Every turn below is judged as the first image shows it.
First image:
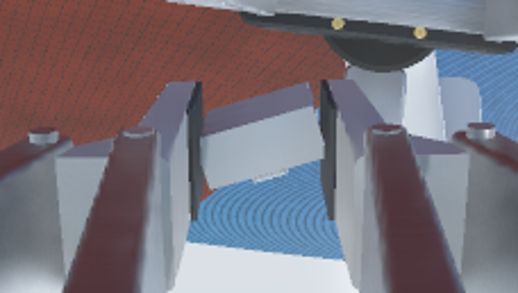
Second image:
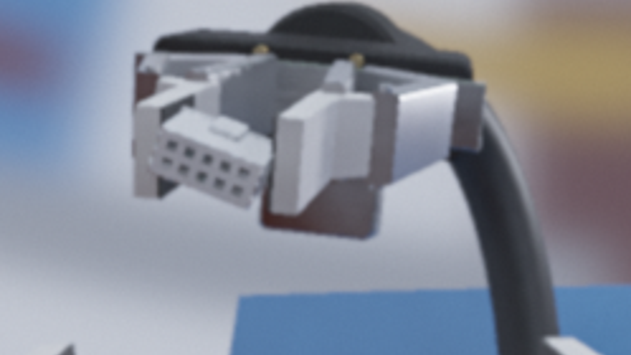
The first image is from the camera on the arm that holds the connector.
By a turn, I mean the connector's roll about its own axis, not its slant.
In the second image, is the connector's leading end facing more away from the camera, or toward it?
Toward

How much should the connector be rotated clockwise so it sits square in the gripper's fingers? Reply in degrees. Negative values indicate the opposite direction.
17
